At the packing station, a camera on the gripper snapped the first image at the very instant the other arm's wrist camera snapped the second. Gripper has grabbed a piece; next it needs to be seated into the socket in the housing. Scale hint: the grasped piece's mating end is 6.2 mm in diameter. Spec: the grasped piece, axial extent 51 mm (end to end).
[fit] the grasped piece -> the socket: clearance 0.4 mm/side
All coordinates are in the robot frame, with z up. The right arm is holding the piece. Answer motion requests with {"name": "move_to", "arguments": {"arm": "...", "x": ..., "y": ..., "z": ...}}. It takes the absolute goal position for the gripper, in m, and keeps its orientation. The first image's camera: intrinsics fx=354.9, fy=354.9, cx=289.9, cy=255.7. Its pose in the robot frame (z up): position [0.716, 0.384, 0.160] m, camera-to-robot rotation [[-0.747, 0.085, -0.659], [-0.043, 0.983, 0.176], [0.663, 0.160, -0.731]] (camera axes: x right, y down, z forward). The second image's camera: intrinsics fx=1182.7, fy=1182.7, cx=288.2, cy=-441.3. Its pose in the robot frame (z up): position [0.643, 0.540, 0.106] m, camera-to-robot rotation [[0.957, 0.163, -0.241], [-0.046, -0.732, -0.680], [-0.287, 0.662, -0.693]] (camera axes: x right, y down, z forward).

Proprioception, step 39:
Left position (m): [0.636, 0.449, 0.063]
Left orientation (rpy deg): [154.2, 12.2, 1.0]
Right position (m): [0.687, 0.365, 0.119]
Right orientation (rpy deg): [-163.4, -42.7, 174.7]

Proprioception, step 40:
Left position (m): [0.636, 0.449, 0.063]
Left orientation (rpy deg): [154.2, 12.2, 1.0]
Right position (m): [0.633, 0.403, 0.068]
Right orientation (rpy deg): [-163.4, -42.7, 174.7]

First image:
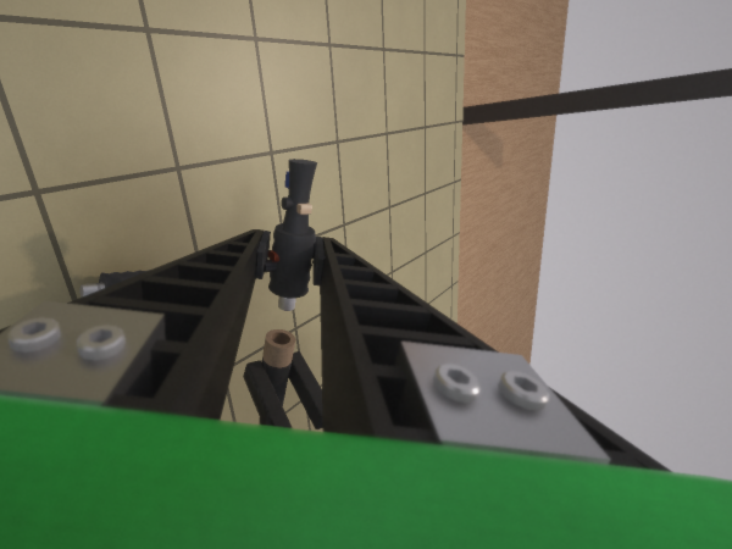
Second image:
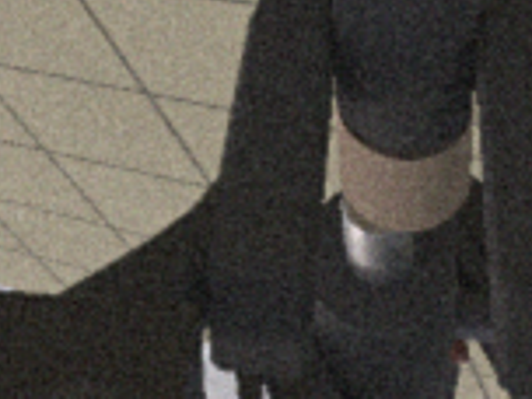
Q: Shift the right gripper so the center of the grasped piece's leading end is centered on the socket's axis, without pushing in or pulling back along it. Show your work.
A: Now at [0.633, 0.403, 0.068]
Move by [0.003, 0.001, 0.003]
x: 0.633 + 0.003 = 0.636
y: 0.403 + 0.001 = 0.404
z: 0.068 + 0.003 = 0.071
So: {"name": "move_to", "arguments": {"arm": "right", "x": 0.636, "y": 0.404, "z": 0.071}}
